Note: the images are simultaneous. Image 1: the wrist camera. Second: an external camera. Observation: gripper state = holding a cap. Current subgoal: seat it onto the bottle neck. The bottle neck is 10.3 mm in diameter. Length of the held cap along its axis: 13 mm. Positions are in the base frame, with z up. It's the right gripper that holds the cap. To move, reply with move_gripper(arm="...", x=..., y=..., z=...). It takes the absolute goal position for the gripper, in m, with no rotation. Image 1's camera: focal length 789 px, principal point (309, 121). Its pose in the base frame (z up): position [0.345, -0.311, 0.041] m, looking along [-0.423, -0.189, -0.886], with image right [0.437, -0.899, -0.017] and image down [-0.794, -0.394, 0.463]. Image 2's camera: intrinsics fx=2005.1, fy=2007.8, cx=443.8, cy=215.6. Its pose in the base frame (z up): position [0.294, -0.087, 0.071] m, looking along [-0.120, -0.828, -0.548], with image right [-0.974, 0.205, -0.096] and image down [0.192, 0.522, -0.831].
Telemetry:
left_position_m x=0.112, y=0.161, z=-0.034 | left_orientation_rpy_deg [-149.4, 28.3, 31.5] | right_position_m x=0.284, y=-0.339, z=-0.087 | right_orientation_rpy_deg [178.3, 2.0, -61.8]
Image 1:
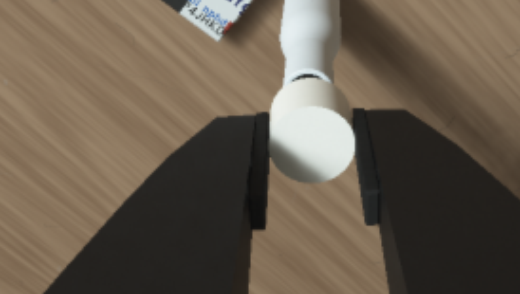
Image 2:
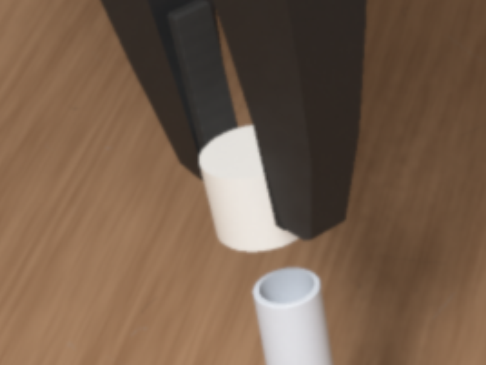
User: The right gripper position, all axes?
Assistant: x=0.284, y=-0.339, z=-0.087

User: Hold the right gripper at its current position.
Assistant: move_gripper(arm="right", x=0.284, y=-0.339, z=-0.087)
